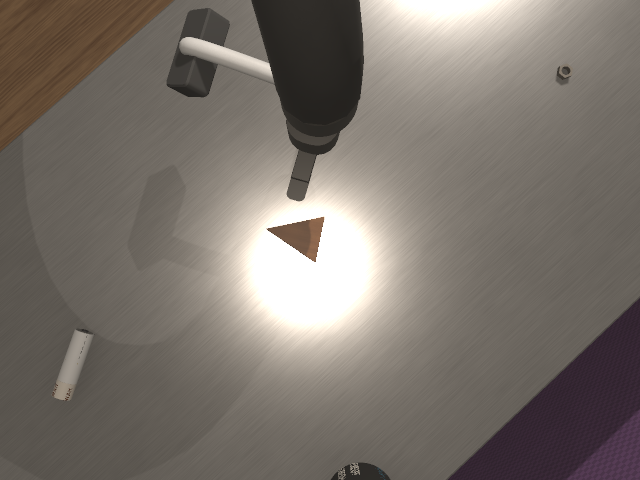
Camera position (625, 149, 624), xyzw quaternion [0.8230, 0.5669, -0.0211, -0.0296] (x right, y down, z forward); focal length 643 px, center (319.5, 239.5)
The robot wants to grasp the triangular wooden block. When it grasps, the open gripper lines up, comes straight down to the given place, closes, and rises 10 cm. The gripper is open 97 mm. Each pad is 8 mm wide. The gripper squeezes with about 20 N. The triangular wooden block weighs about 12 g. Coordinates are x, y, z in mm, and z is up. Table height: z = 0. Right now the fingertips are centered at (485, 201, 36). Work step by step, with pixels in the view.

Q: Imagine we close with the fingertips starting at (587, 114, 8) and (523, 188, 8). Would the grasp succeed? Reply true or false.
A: Open fingertips: (272, 262) and (320, 173)
Their height above the table: 8 mm
Way in: clear.
The fingers overlap it by 9 mm from their tips.
Width at the pads: 18 mm
Once gripped, the pads press on it about 25° from head-on.
Weight: about 12 g
Center of mass: (302, 236), 14 mm horizontally from the middle of where it's gripped
The pads can hold that.
Answer: true
